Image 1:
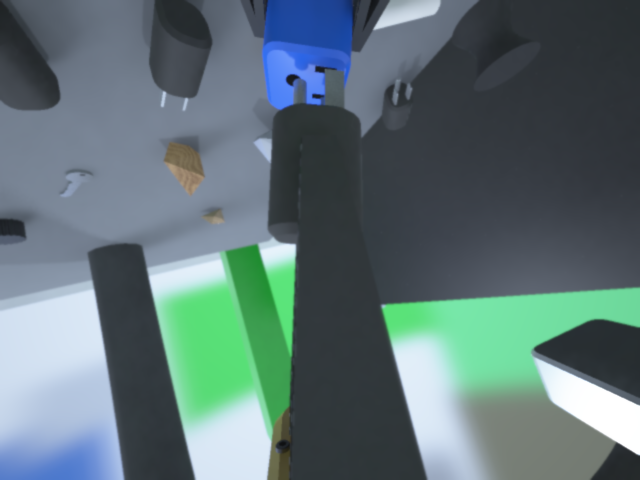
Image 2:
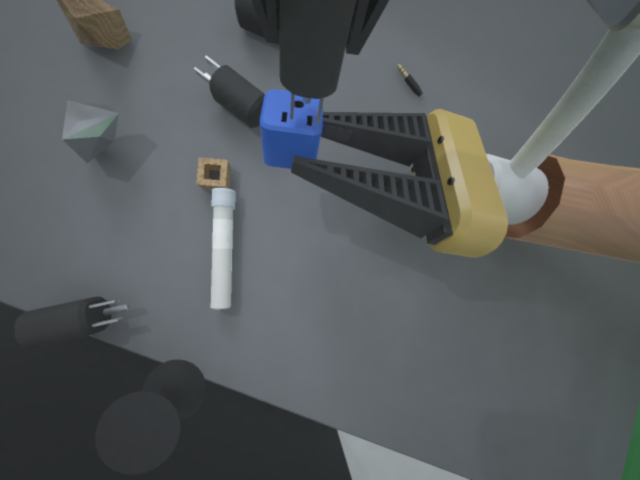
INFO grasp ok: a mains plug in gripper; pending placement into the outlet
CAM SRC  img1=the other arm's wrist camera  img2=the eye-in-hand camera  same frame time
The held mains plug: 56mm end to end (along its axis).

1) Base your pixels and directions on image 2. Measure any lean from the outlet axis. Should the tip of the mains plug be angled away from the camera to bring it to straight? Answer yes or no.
no
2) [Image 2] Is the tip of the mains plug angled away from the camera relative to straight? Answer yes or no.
yes
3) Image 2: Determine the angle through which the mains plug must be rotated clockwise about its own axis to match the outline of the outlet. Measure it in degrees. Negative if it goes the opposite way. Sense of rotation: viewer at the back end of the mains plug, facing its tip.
0.0
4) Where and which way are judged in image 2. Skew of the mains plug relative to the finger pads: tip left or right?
left
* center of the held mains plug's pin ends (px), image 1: (317, 84)
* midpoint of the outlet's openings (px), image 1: (309, 82)
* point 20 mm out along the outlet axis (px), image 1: (306, 131)
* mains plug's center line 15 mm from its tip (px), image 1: (316, 122)
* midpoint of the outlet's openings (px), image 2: (297, 111)
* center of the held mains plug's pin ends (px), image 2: (305, 109)
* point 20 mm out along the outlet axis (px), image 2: (300, 71)
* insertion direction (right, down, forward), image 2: [-0.14, 0.43, 0.89]
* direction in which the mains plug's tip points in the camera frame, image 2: [-0.14, 0.39, 0.91]
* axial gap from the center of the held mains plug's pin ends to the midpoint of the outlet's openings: 4 mm
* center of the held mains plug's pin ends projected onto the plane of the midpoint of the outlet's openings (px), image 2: (305, 116)
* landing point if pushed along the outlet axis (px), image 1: (317, 75)
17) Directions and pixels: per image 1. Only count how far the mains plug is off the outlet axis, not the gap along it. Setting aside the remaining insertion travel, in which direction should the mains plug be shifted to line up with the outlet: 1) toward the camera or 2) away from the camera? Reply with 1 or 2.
2
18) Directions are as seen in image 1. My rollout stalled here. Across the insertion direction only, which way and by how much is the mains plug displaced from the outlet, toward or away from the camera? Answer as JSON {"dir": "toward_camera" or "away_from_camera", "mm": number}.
{"dir": "toward_camera", "mm": 4}
